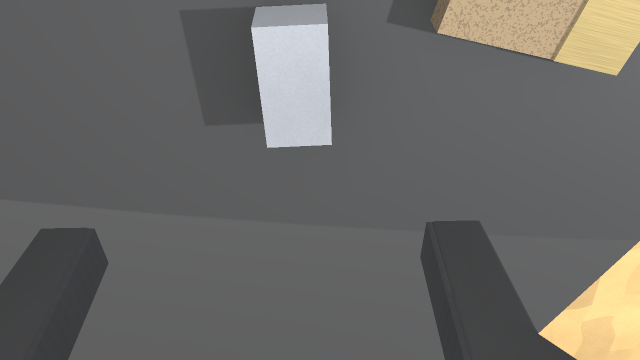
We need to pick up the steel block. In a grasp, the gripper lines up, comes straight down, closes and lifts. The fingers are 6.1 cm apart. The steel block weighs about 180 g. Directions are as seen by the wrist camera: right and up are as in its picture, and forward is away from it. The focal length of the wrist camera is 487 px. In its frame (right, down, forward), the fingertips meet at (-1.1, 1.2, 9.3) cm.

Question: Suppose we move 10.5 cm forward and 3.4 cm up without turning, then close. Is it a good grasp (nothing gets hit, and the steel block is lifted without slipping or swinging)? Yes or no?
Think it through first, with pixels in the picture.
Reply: Open fingertips: (218, 125) and (369, 123)
Their height above the table: 0.7 cm
Way in: clear.
The fingers overlap it by 1.2 cm from their tips.
Width at the pads: 2.4 cm
Once gripped, the pads press on it head-on.
Weight: about 180 g
Center of mass: (295, 78), 2.2 cm horizontally from the middle of where it's gripped
The pads can hold that.
Answer: Yes
